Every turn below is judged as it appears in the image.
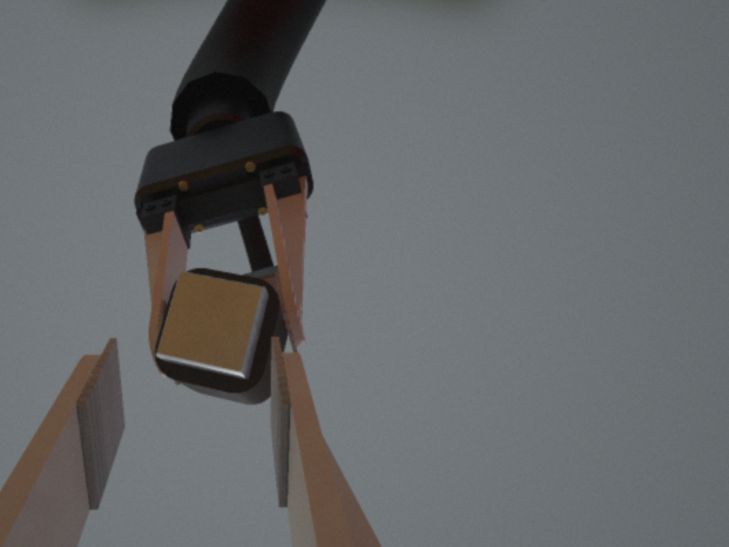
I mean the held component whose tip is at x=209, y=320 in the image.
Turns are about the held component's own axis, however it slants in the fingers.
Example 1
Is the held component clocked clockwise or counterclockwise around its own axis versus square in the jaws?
Clockwise
